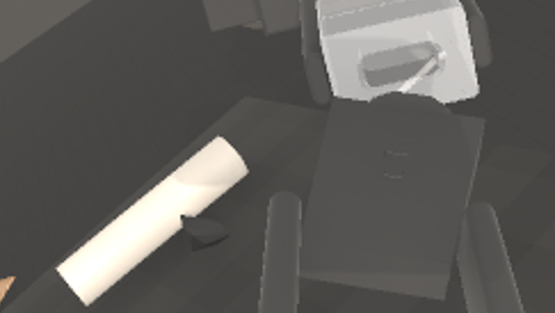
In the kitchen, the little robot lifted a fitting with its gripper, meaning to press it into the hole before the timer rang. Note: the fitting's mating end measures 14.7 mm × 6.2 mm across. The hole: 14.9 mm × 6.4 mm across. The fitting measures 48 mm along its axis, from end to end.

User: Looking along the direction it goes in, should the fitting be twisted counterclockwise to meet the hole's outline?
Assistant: Yes.
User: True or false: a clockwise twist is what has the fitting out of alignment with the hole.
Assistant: True
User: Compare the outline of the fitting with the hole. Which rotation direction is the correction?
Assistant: Counterclockwise
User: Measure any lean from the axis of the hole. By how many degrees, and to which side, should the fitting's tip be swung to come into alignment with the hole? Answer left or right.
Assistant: 14 degrees, left
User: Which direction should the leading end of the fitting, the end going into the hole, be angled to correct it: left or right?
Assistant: left
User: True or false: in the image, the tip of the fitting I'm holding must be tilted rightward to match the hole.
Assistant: False
